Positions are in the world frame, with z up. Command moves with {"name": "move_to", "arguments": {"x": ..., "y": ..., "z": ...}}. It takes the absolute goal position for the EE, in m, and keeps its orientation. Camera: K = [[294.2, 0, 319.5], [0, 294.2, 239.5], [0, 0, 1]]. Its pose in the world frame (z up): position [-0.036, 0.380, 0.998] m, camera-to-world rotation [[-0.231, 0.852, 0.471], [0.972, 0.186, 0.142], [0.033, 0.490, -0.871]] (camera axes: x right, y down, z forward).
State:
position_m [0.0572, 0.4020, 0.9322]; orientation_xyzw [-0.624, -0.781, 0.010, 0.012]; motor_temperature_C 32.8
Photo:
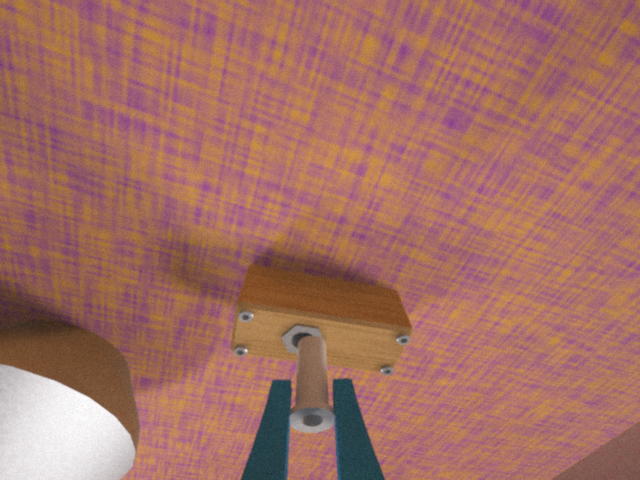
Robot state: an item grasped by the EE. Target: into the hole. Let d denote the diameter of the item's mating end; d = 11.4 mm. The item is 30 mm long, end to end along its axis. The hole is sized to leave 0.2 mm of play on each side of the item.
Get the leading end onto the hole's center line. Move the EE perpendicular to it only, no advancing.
{"name": "move_to", "arguments": {"x": 0.0738, "y": 0.4015, "z": 0.9322}}
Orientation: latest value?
[-0.624, -0.781, 0.010, 0.012]
